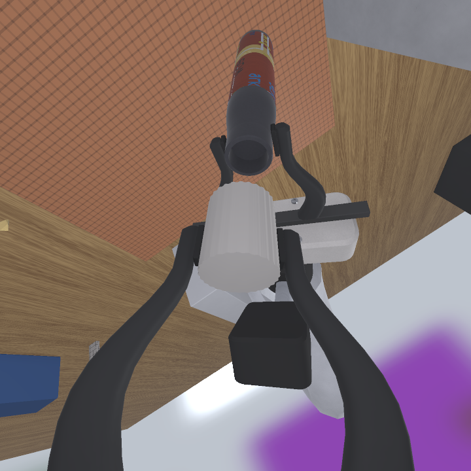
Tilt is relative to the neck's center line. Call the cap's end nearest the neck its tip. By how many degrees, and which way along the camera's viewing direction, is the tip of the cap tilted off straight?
5° away from the camera
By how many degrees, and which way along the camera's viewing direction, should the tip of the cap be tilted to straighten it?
5° toward the camera
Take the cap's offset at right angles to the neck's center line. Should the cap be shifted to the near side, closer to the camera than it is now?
Yes
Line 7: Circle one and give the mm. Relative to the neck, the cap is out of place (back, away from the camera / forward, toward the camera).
Back, away from the camera, 5 mm
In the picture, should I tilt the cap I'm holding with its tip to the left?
No
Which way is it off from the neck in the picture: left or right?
Left
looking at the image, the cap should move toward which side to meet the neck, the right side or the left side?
the right side
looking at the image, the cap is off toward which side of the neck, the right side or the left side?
the left side
